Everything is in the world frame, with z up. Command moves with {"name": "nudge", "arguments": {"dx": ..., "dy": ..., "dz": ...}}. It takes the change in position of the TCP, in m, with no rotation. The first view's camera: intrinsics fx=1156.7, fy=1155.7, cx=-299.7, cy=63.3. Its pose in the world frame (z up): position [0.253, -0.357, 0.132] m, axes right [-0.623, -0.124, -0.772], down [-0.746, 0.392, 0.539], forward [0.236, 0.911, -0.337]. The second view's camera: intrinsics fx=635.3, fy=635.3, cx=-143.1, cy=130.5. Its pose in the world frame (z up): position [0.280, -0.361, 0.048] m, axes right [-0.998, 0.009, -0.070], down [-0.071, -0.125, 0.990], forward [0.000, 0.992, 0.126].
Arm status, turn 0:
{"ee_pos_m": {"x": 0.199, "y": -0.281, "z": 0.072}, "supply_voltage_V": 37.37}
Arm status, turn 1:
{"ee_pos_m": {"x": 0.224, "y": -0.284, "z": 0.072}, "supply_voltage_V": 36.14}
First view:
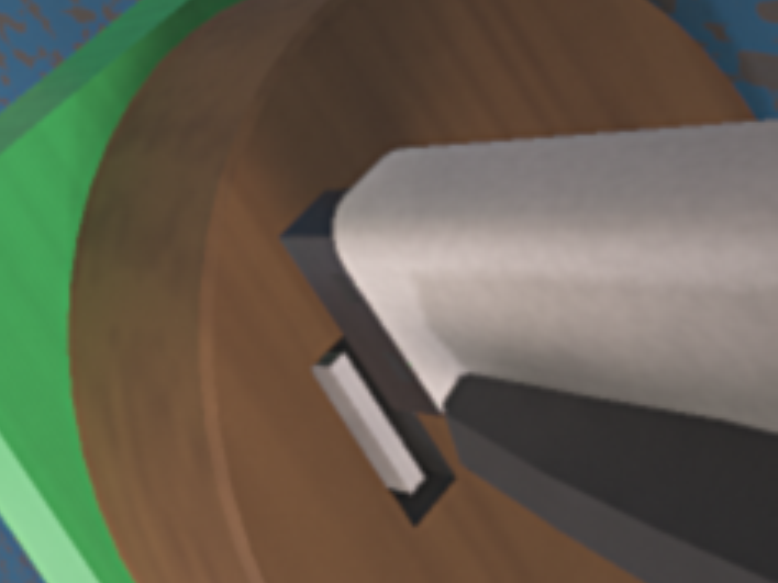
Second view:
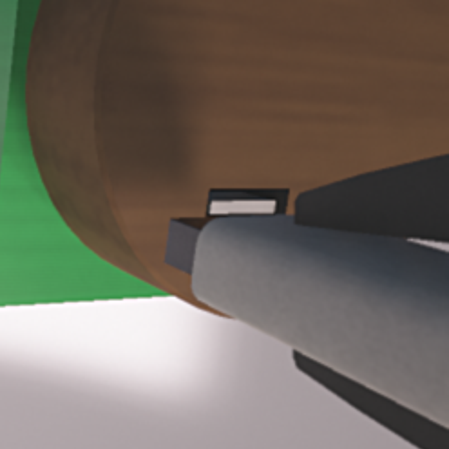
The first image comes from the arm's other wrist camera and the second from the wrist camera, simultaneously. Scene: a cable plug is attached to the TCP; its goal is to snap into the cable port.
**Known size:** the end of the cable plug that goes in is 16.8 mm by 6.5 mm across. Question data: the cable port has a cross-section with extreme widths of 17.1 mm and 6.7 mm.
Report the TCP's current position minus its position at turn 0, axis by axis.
{"x": 0.025, "y": -0.003, "z": 0.000}
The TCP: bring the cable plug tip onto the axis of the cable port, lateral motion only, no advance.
{"name": "nudge", "arguments": {"dx": -0.015, "dy": 0.005, "dz": -0.002}}
